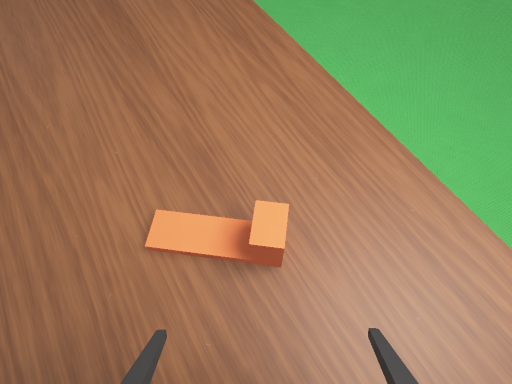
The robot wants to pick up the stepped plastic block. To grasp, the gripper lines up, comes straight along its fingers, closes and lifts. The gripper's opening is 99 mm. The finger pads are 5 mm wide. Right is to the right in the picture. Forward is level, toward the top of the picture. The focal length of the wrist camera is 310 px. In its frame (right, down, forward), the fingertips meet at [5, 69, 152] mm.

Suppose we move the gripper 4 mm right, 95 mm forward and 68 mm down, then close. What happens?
It's held firmly, and lifts cleanly.
